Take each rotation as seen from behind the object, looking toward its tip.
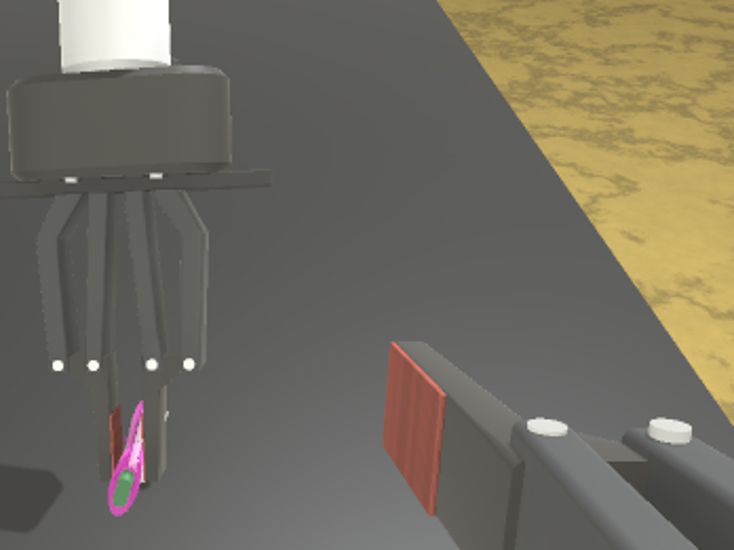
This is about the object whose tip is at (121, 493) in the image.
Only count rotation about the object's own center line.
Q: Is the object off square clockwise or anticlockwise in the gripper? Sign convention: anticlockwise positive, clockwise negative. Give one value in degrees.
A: 19.4
